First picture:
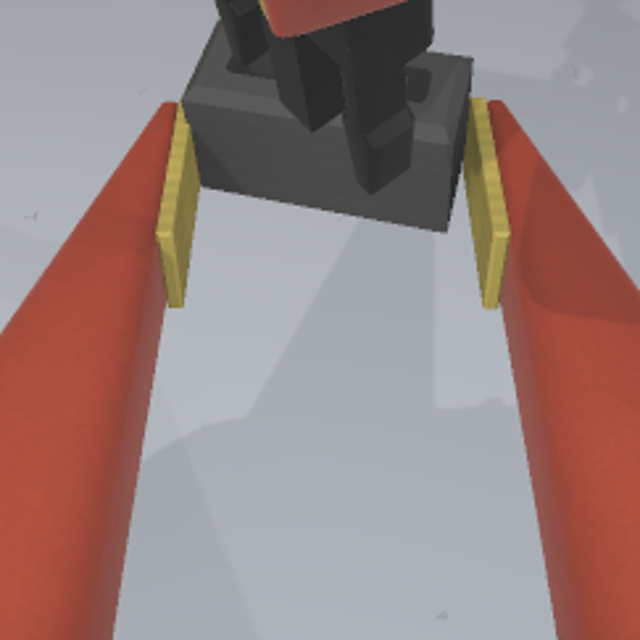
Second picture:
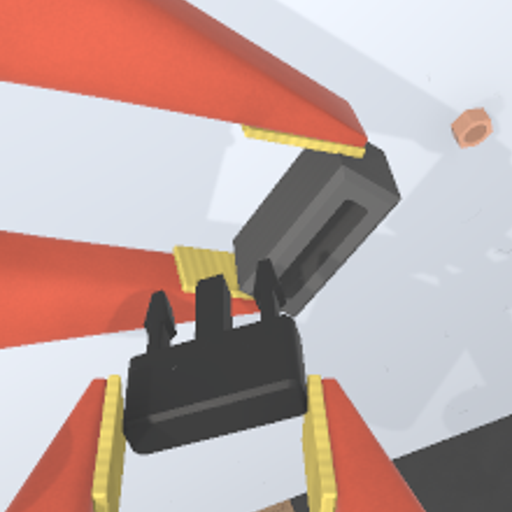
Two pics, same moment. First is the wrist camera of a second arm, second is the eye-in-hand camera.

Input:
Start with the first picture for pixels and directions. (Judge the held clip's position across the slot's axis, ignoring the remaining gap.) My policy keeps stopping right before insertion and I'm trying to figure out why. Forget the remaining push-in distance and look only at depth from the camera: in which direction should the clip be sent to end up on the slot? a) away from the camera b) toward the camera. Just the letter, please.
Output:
a
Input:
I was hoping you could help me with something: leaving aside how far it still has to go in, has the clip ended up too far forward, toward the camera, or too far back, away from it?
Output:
forward
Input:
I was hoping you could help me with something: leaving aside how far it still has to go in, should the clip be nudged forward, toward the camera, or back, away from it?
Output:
back
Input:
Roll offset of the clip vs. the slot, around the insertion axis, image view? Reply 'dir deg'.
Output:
cw 38
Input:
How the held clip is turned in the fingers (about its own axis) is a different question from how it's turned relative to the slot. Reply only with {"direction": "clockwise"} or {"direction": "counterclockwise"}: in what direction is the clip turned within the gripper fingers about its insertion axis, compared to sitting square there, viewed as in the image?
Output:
{"direction": "counterclockwise"}
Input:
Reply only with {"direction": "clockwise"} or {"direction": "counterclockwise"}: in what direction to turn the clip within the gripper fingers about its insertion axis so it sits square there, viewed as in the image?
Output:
{"direction": "clockwise"}
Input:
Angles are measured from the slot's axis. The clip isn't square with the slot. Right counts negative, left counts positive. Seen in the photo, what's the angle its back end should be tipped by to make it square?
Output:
-3°
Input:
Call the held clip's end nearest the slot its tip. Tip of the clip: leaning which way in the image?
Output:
Right
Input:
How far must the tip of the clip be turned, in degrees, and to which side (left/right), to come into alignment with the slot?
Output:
3 degrees, left
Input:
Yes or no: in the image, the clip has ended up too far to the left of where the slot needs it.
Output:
Yes
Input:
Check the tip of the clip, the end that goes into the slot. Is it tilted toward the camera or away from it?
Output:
Away from it
